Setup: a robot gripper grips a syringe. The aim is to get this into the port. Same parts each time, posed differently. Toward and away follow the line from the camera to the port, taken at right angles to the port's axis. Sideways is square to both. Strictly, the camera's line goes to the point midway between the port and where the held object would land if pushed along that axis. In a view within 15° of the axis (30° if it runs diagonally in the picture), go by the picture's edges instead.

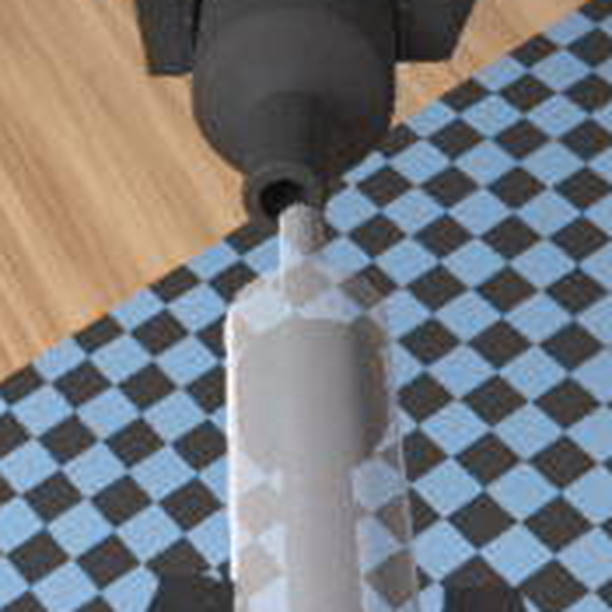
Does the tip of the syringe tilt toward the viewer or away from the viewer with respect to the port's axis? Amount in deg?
2° toward
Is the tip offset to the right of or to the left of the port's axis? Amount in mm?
2 mm right
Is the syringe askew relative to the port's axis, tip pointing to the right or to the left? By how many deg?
5° left
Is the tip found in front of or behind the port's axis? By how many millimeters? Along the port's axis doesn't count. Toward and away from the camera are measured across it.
1 mm in front

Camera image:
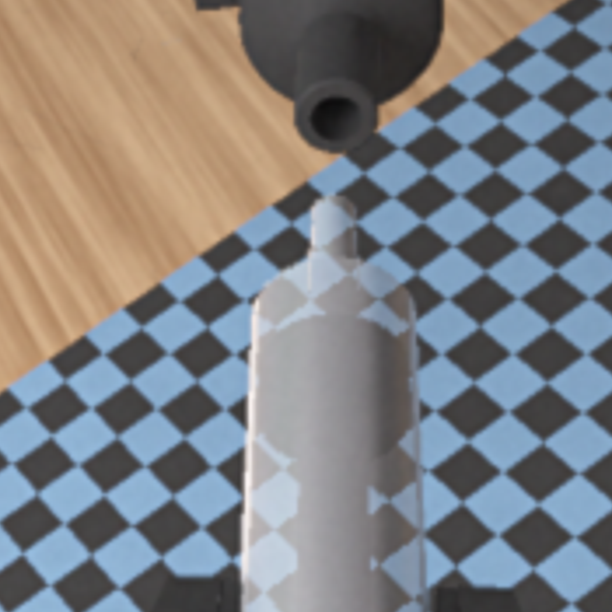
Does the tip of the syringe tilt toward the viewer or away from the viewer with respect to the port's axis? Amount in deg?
4° toward
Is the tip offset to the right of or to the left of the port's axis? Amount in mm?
0 mm
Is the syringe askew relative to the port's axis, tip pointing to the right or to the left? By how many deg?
2° left
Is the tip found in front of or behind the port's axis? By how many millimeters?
3 mm behind

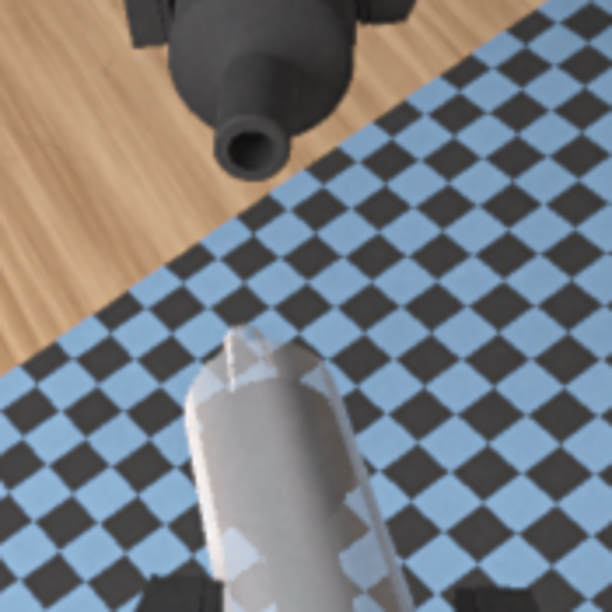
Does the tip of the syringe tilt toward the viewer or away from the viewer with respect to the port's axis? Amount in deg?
15° away
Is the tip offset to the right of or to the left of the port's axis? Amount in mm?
1 mm right
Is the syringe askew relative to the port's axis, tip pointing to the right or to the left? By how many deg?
9° left
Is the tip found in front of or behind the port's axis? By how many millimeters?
6 mm behind

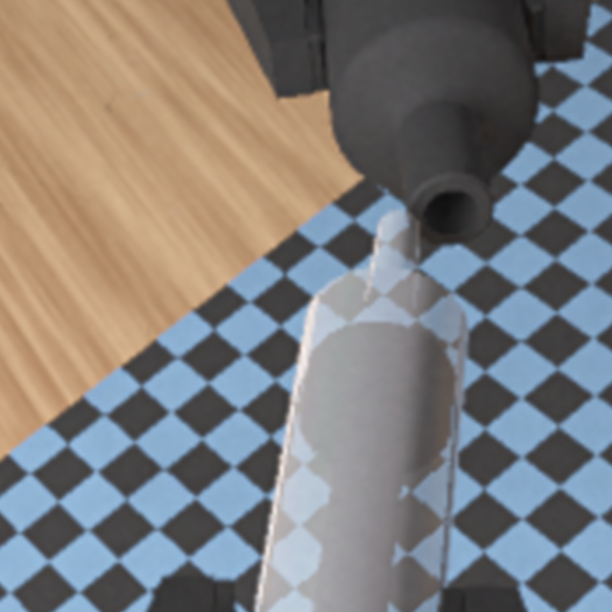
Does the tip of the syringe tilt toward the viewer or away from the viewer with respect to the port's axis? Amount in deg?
1° toward
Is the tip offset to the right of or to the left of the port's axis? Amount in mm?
5 mm left
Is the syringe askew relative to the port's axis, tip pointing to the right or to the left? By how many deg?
9° right

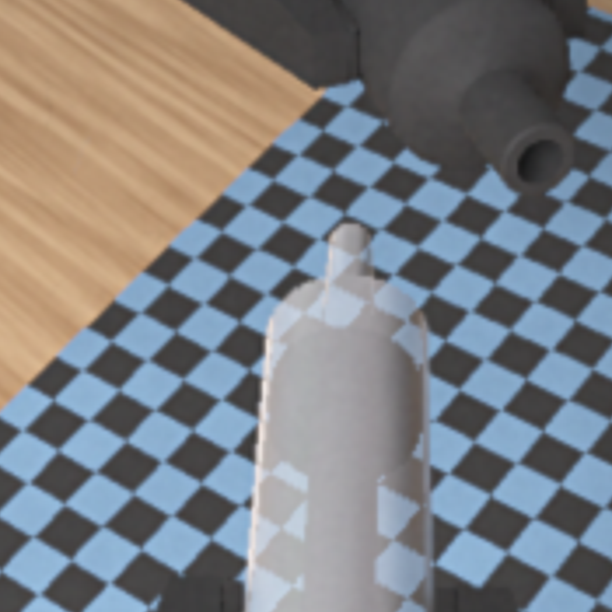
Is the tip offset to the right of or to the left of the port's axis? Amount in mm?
21 mm left
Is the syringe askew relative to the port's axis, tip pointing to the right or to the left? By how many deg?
18° right
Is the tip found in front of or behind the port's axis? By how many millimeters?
15 mm in front

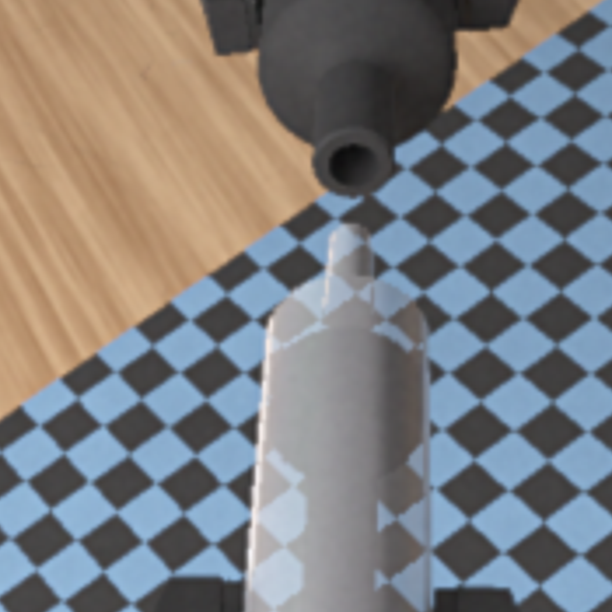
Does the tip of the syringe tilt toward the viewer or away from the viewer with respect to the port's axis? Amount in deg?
0°
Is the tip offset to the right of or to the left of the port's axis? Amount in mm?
0 mm
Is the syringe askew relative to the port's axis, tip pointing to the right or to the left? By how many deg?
0°
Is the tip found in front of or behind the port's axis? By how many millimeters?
0 mm

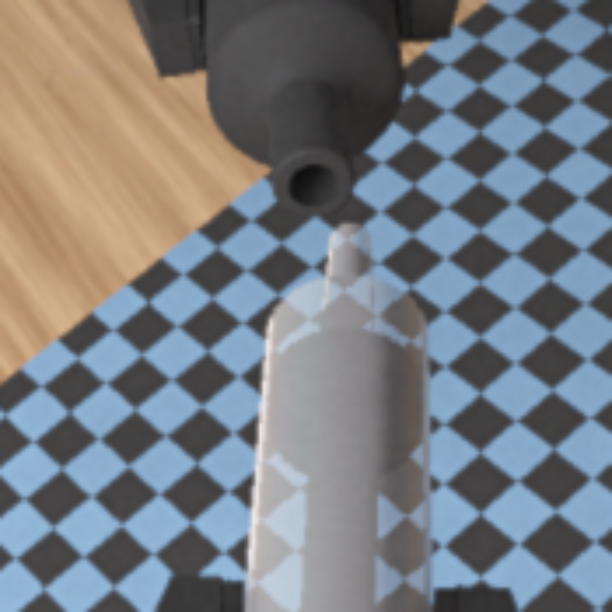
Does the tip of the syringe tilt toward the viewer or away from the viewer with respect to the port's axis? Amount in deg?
1° away
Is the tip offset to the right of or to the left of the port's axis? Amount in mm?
3 mm right
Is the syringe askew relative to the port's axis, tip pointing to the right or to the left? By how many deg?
5° right
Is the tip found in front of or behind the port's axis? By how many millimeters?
1 mm in front

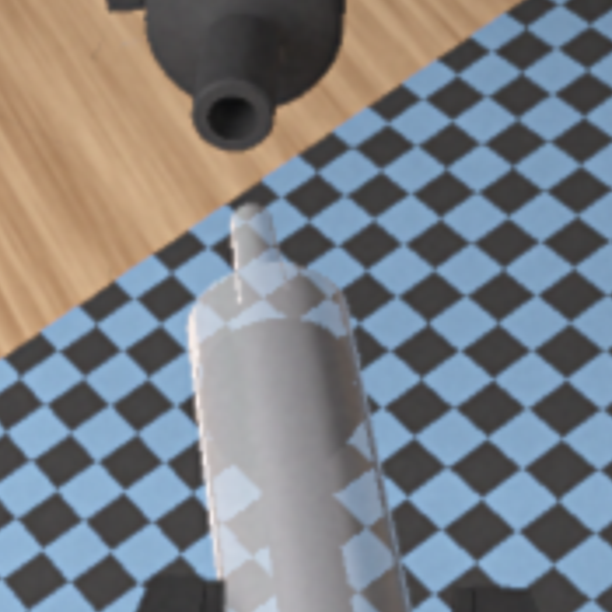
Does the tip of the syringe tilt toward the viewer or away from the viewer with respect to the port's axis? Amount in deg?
2° toward
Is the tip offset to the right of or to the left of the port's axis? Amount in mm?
3 mm right
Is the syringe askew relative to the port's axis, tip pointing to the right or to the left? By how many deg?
10° left
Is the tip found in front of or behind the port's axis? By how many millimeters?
2 mm behind
